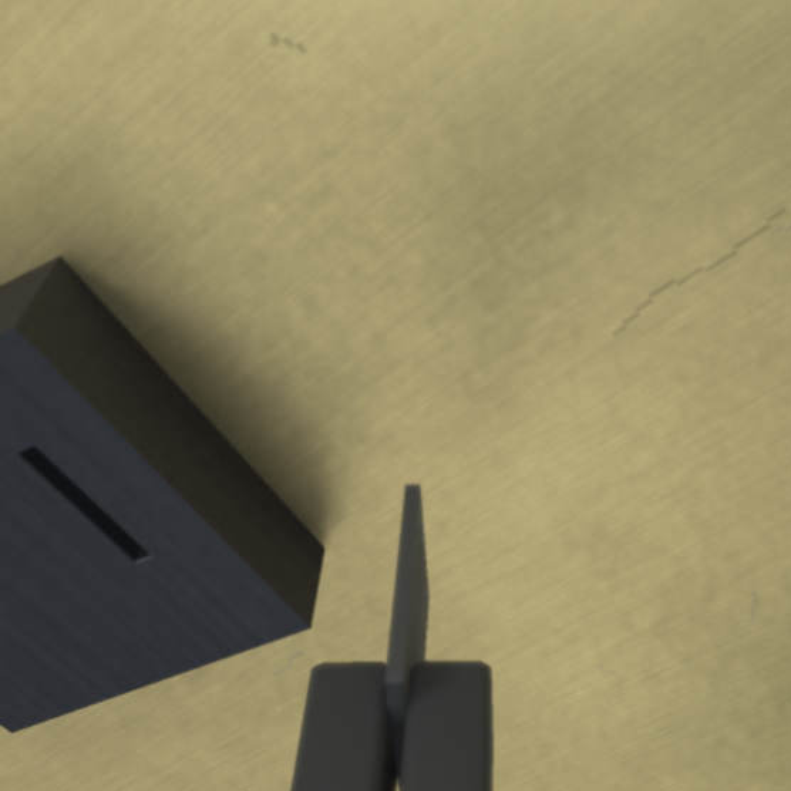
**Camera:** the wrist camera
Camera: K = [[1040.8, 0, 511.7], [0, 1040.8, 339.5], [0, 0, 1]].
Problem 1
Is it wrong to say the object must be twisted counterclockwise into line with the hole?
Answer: No
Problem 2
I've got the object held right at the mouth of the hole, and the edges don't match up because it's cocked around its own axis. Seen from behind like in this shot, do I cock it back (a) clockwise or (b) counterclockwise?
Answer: b
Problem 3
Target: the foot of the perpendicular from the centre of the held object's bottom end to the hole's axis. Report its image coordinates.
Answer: (83, 515)
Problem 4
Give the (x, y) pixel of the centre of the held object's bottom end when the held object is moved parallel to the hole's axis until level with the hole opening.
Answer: (418, 533)
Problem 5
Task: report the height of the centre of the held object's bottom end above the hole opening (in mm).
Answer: 1.7 mm
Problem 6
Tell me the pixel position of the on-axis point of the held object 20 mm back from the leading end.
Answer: (408, 657)
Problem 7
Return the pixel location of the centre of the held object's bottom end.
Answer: (418, 542)
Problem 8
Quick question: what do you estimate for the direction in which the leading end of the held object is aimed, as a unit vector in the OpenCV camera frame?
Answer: [-0.01, -0.60, 0.80]
